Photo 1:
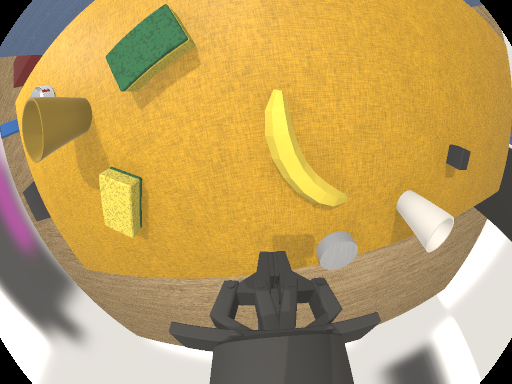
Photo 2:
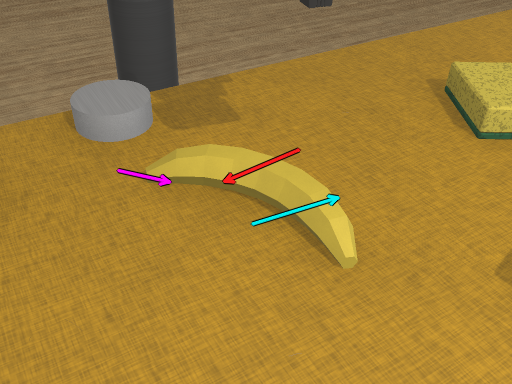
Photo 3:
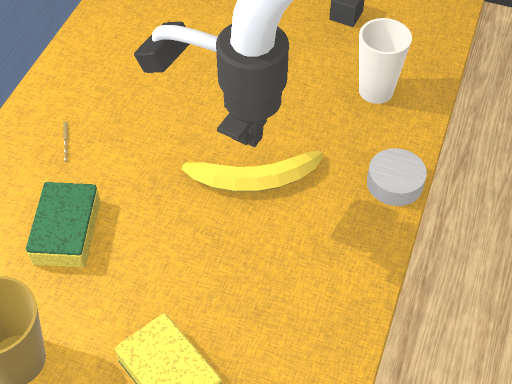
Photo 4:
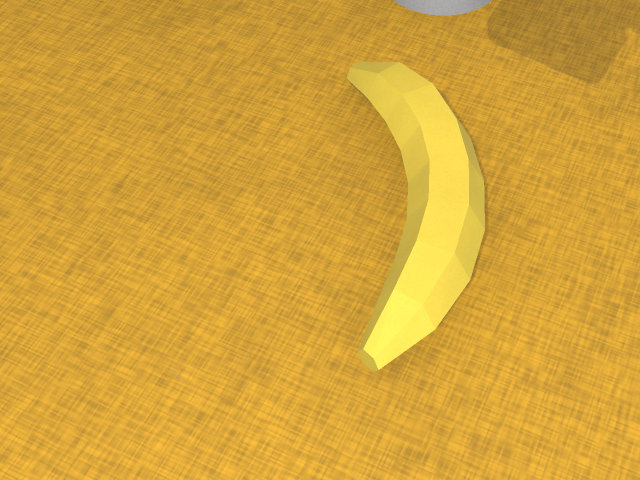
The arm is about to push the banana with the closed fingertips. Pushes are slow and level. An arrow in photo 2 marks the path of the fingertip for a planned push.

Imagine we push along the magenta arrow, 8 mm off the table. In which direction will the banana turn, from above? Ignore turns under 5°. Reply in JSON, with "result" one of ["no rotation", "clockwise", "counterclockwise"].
{"result": "no rotation"}
